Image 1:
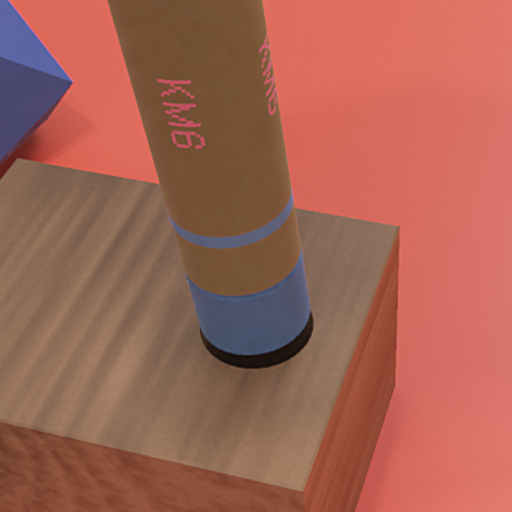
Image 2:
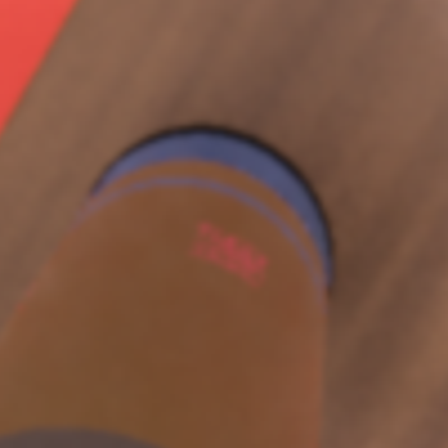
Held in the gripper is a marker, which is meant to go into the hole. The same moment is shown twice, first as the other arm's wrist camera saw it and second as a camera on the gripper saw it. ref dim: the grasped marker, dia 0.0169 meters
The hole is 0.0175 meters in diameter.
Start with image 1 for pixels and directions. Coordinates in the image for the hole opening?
(257, 325)

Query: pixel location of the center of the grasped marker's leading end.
(255, 316)

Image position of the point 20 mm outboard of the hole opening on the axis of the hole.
(244, 228)

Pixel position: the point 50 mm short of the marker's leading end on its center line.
(191, 22)

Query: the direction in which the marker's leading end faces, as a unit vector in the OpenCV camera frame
[0.07, 0.64, 0.76]

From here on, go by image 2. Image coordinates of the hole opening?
(204, 258)

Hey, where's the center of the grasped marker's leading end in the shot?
(201, 265)

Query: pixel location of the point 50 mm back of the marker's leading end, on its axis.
(148, 425)

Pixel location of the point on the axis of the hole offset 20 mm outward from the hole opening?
(168, 308)

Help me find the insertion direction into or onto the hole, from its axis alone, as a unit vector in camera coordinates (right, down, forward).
[0.06, -0.38, 0.92]

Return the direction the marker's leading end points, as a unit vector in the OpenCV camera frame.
[0.00, -0.38, 0.92]

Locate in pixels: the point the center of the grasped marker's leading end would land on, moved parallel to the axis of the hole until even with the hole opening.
(204, 260)

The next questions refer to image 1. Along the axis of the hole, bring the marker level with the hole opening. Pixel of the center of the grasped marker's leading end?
(256, 324)

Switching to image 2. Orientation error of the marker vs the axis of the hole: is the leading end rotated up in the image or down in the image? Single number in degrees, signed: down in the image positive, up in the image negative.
0

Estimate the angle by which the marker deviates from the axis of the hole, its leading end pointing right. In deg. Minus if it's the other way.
-3

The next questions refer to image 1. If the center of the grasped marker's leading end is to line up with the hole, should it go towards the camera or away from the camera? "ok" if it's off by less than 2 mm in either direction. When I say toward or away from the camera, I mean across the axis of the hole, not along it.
ok
